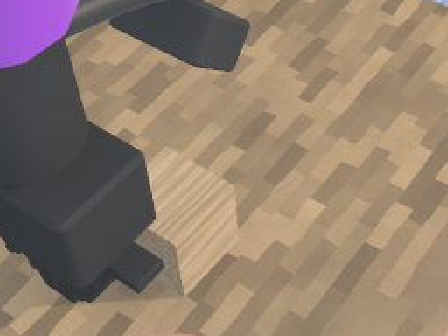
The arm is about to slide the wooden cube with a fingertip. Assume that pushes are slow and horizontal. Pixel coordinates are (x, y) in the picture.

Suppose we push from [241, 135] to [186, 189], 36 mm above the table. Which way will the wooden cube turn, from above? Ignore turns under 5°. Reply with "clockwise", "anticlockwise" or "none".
none
